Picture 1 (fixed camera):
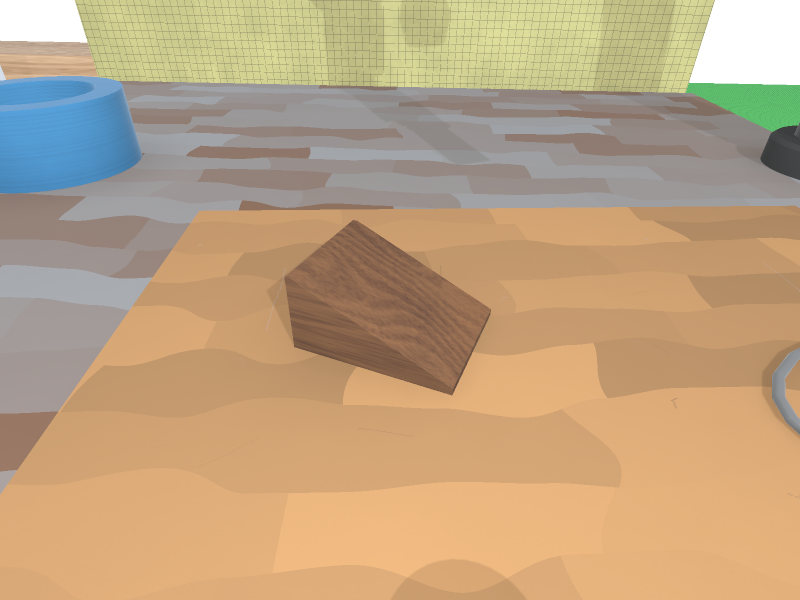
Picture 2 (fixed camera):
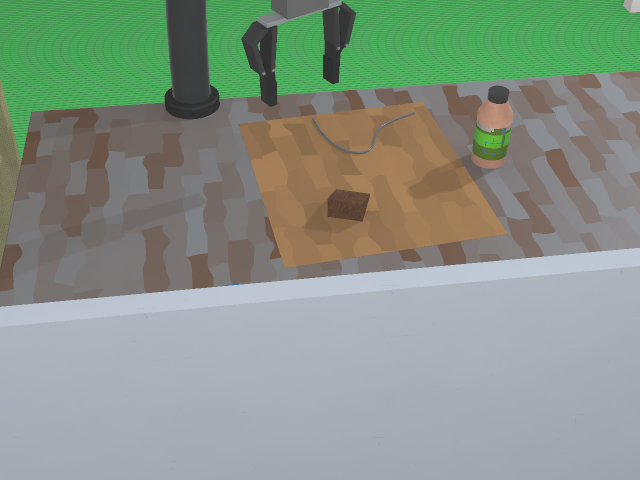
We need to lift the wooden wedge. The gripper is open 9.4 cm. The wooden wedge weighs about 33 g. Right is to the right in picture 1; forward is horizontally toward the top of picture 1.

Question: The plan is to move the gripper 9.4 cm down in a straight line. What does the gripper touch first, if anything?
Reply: Nothing
